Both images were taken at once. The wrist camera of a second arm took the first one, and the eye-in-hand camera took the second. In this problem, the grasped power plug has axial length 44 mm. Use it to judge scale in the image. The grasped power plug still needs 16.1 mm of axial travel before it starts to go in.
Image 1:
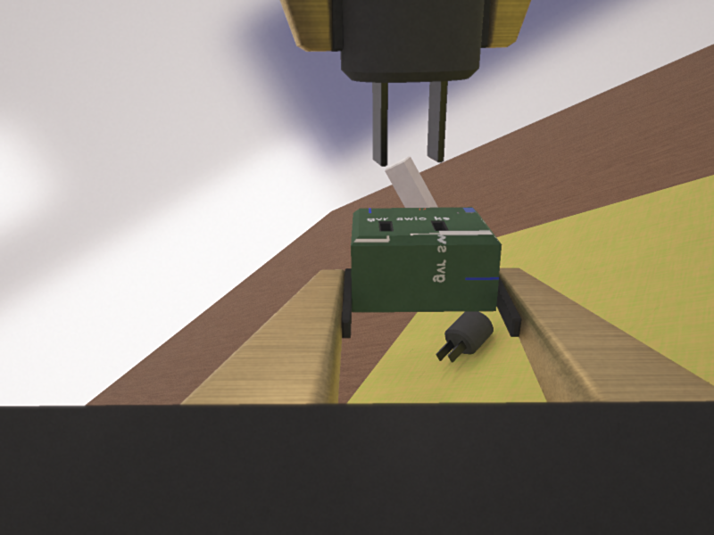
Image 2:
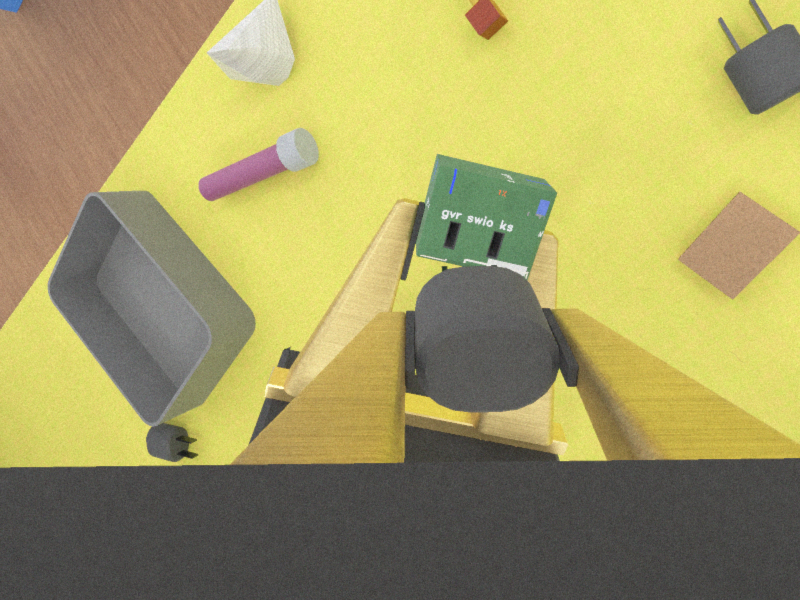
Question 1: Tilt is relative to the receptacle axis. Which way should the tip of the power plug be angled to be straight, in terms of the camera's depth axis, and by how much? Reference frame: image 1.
Toward the camera, 2°
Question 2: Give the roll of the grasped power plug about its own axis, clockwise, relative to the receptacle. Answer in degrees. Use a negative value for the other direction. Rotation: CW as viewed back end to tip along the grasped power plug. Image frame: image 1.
-15
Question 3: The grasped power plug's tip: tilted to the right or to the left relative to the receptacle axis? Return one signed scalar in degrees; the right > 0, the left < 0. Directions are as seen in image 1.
0
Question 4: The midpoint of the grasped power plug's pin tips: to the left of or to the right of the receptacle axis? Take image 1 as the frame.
Left
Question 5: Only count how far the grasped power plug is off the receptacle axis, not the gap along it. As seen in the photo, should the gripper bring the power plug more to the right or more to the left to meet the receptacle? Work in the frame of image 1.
It should bring it more to the right.
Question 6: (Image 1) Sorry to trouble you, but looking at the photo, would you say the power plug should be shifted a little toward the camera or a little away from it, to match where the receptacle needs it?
away
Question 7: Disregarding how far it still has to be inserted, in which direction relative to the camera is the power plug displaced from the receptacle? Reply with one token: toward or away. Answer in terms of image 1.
toward
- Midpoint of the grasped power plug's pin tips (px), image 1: (407, 161)
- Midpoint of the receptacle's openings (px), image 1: (412, 225)
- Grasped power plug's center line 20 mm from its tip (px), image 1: (410, 64)
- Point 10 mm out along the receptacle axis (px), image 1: (413, 184)
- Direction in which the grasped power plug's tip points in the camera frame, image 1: [0.01, 0.92, 0.39]
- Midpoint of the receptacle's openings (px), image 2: (473, 240)
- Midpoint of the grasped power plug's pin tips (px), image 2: (468, 275)
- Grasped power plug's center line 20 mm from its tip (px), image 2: (476, 312)
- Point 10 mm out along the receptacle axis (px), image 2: (477, 252)
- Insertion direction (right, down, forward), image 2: [0.01, -0.40, 0.92]
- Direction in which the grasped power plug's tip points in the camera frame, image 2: [0.02, -0.44, 0.90]
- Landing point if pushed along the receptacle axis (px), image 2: (463, 254)
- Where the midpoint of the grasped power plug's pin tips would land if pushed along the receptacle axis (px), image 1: (406, 232)
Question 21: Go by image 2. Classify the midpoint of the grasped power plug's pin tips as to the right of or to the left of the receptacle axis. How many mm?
4.0 mm left
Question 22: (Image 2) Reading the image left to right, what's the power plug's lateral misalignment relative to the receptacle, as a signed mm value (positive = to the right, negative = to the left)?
-4.0 mm
